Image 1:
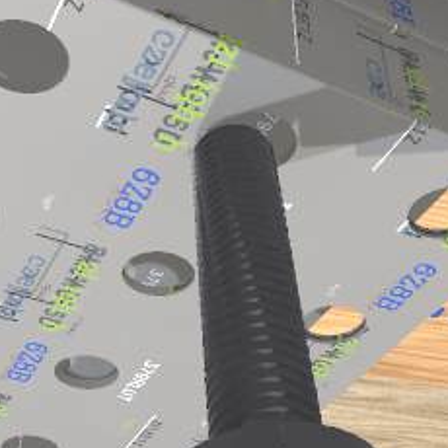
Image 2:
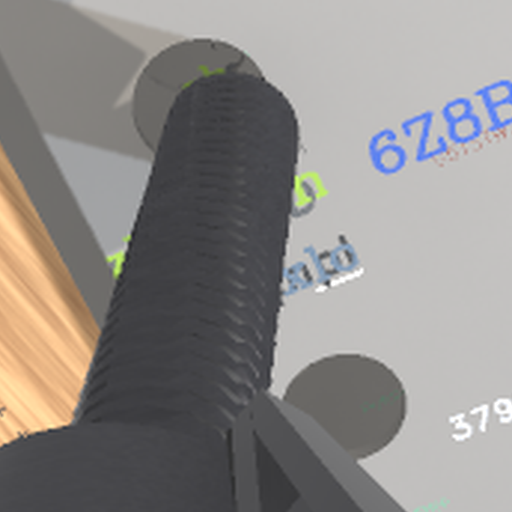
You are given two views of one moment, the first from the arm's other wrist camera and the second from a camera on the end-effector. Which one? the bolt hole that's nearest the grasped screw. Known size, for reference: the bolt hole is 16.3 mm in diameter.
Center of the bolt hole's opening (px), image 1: (254, 143)
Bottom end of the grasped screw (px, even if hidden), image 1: (232, 157)
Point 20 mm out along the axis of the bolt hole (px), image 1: (257, 222)
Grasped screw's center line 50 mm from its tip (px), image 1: (255, 348)
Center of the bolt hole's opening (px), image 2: (200, 105)
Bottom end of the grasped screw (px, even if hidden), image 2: (233, 131)
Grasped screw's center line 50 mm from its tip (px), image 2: (179, 380)
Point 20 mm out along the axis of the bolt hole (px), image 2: (210, 166)
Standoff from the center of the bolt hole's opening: 3.0 mm
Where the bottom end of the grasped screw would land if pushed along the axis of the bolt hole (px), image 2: (231, 122)
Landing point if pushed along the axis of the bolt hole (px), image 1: (232, 145)
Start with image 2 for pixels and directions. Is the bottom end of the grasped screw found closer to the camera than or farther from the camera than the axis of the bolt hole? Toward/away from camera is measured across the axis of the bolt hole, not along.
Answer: Farther
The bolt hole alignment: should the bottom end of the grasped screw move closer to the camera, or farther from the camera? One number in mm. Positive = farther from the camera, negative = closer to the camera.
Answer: -2.8
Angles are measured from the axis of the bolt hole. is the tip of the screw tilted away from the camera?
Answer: no
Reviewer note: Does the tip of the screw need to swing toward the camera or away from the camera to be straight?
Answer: The tip needs to swing 4° away from the camera.
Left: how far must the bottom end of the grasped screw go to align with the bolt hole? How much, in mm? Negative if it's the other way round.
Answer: +3.2
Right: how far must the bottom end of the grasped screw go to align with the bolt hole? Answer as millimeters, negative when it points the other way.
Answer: -3.2
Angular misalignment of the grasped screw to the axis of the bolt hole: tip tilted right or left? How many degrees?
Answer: Right, 10°
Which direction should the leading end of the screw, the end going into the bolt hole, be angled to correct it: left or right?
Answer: left
